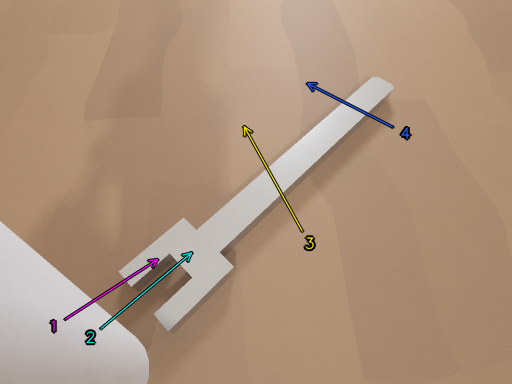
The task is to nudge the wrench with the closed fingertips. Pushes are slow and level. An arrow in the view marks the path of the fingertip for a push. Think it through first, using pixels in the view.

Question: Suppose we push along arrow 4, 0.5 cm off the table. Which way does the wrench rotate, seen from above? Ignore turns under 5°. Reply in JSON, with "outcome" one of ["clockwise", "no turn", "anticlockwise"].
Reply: Center of mass: [278, 181]
Path: [392, 127] to [307, 83]
Looking along the push, its line passes 9.0 cm right of the center of mass.
Pushing on the right turns it counterclockwise.
Answer: {"outcome": "anticlockwise"}
